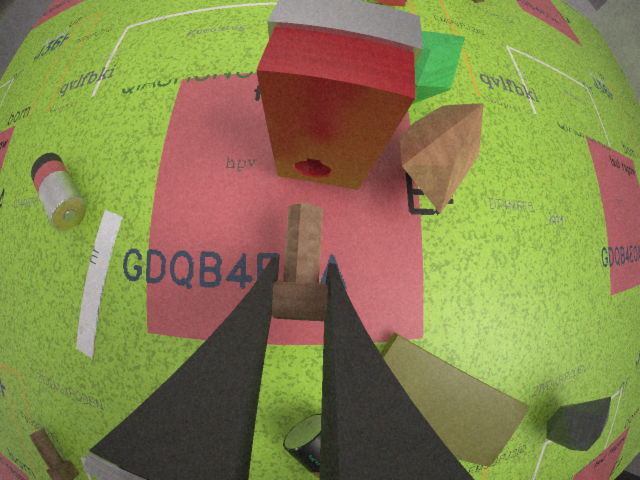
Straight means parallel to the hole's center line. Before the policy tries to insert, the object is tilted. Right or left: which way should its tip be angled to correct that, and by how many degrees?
Right, 6 degrees
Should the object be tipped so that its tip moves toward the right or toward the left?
Its tip should move toward the right.
